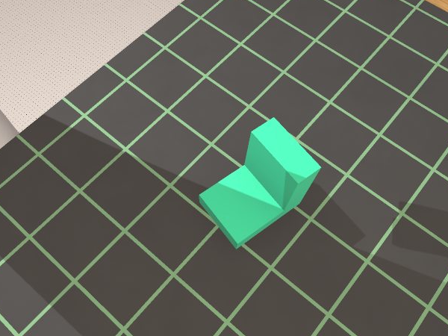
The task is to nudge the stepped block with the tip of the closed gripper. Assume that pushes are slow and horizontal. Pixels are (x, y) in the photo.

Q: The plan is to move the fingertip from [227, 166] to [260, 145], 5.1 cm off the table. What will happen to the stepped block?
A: It slides, and turns clockwise by about 30° (seen from above).

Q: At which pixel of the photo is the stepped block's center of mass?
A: [264, 182]

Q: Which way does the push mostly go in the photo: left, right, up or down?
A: right
